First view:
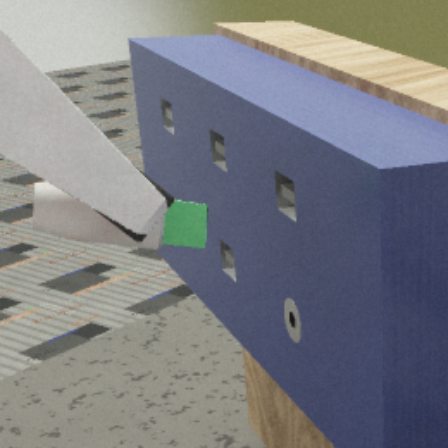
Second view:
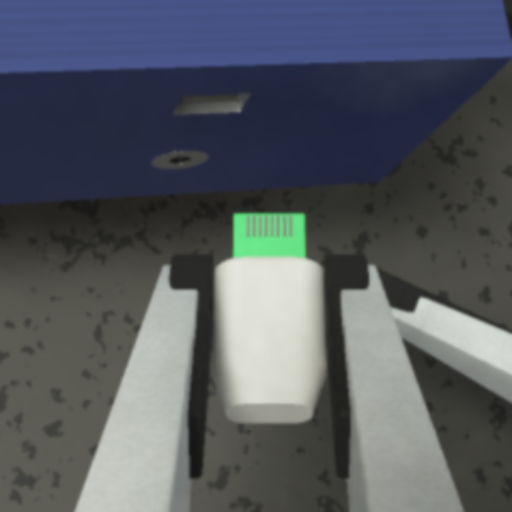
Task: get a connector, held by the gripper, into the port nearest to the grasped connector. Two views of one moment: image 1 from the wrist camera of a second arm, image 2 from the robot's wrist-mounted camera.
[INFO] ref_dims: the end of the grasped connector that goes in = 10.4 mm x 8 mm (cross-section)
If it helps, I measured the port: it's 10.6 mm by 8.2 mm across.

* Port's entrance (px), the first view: (285, 195)
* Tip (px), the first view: (203, 225)
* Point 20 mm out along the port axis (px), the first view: (187, 207)
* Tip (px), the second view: (269, 225)
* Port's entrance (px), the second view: (211, 104)
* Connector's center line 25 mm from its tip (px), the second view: (269, 384)
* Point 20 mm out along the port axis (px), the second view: (227, 230)
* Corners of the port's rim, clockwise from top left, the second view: (182, 95), (251, 93), (239, 111), (173, 114)
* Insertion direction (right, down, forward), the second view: [-0.13, -0.93, 0.34]
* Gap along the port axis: 19.2 mm
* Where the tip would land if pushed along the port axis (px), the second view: (253, 106)
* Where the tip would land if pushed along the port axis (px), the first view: (298, 213)

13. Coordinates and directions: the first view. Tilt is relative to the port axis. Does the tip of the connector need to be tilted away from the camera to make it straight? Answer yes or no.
yes

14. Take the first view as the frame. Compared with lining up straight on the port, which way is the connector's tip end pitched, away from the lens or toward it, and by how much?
Toward the lens, 7°

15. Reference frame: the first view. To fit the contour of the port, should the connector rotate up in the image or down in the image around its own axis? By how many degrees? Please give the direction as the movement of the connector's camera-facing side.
Down, 13 degrees

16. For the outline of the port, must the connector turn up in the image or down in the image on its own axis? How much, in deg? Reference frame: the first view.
Down, 13 degrees

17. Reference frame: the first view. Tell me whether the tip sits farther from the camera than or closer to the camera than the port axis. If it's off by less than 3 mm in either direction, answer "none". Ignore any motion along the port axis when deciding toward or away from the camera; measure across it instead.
Closer

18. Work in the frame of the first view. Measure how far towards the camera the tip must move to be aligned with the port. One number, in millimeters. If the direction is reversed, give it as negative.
-6.2

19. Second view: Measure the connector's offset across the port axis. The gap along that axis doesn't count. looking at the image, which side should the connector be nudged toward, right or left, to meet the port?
left
